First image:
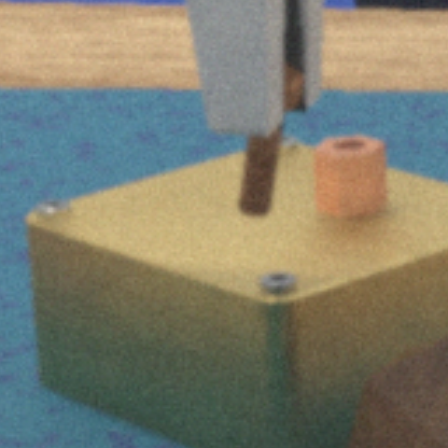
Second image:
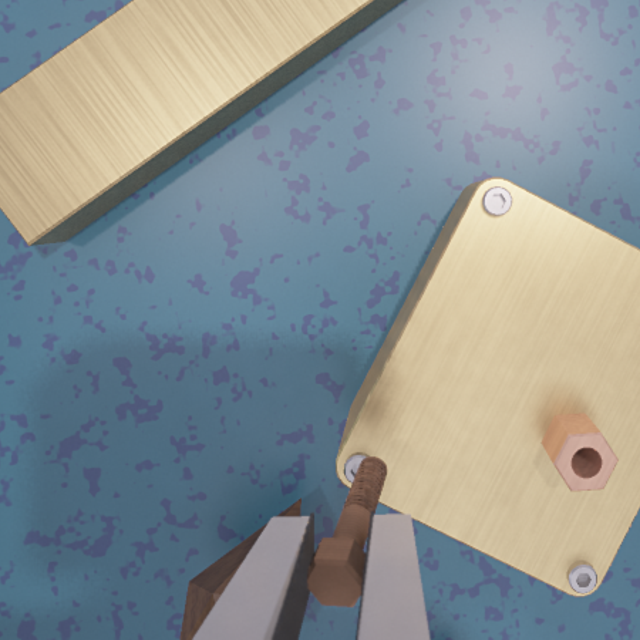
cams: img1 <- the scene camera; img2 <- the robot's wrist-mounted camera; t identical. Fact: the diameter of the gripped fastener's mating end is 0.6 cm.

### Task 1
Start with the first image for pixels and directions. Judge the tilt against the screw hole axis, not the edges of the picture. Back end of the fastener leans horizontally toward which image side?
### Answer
Right
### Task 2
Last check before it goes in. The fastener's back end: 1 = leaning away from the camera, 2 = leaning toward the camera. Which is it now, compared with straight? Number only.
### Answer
2
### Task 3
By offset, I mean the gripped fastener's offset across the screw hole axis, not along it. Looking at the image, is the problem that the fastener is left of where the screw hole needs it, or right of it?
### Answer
It's left of it.
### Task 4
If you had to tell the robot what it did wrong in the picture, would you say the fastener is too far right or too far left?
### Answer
I'd say it's too far left.
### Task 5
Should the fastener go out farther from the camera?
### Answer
Yes
